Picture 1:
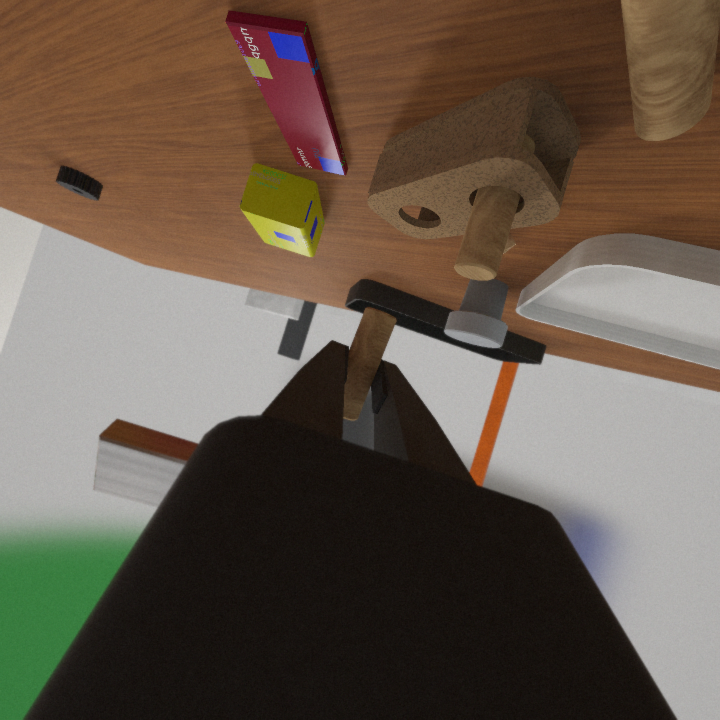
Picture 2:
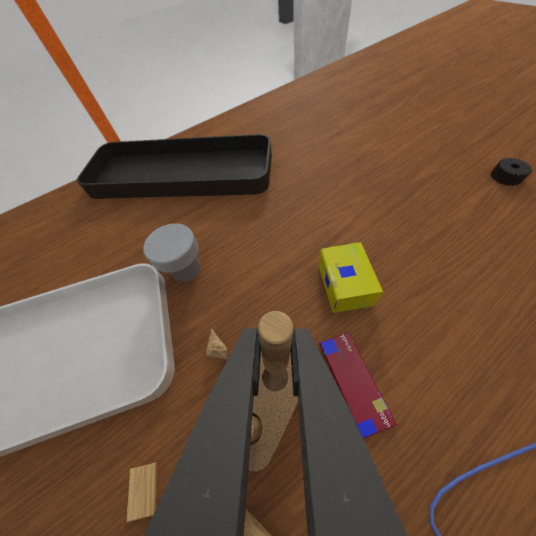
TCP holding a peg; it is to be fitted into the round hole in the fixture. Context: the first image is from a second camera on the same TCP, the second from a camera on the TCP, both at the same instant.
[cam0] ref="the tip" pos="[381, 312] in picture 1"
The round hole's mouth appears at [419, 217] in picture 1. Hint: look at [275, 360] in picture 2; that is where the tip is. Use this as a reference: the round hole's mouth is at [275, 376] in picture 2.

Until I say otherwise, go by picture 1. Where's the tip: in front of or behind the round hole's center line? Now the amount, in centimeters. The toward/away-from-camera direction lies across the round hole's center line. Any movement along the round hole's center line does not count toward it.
0.08 cm behind
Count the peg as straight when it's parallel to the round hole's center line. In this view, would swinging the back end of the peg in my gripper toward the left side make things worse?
Yes
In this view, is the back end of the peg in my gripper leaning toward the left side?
Yes
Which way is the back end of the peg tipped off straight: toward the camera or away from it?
The back end is tipped away from the camera.
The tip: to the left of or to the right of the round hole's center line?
left
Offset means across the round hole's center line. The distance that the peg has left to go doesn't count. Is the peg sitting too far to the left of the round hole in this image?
Yes
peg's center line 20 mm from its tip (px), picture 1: [364, 357]
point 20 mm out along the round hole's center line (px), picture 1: [405, 262]
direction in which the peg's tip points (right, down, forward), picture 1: [0.37, -0.93, -0.04]
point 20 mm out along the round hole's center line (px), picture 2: [273, 371]
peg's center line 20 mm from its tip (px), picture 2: [275, 348]
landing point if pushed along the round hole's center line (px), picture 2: [279, 374]
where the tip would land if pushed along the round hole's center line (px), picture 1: [411, 215]
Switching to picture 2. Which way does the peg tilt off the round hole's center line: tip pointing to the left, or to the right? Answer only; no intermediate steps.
left
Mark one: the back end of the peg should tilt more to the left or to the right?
left
